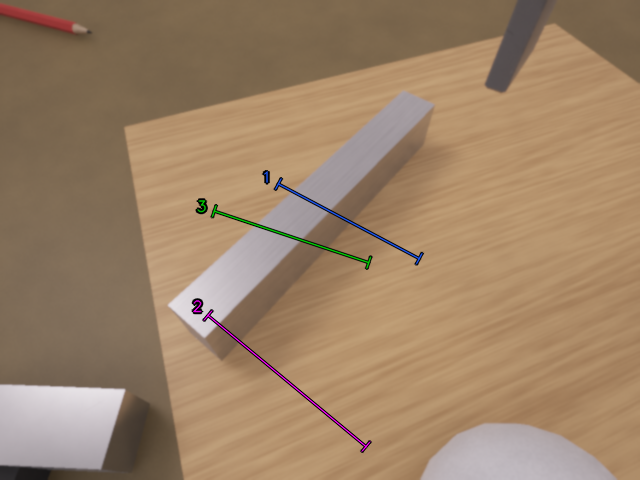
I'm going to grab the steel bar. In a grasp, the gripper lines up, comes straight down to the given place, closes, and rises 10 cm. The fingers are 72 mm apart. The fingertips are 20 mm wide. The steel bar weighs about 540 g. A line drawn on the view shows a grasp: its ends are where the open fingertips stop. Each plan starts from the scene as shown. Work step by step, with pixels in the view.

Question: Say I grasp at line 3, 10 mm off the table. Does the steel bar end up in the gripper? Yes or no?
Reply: Open fingertips: (214, 211) and (368, 262)
Way in: clear.
The fingers overlap it by 16 mm from their tips.
Width at the pads: 24 mm
Once gripped, the pads press on it head-on.
Weight: about 540 g
Center of mass: (325, 206), 20 mm horizontally from the middle of where it's gripped
The pads can hold that.
Answer: Yes

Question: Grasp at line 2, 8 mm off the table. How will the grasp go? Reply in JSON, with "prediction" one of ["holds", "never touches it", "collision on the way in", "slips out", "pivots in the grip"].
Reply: Open fingertips: (207, 315) and (365, 446)
Way in: a finger hits the steel bar at (175, 312).
Answer: {"prediction": "collision on the way in"}
